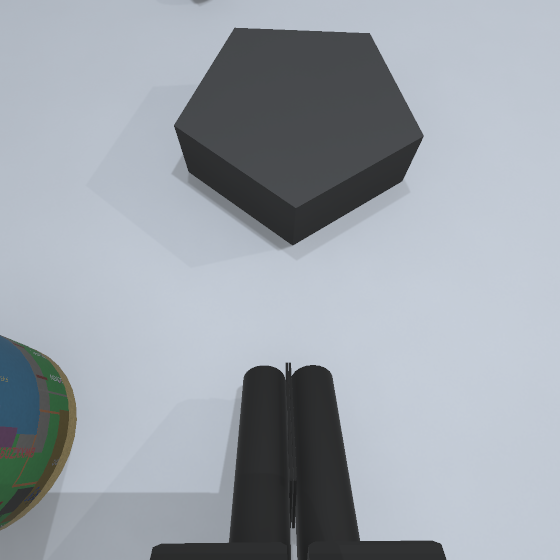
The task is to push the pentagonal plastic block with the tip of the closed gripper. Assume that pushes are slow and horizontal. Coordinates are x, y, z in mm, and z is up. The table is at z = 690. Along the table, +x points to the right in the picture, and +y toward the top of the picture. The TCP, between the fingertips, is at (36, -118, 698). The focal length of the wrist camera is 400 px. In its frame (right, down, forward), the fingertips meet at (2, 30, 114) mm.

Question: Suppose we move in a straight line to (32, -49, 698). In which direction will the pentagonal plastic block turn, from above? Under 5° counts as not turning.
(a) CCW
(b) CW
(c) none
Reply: c
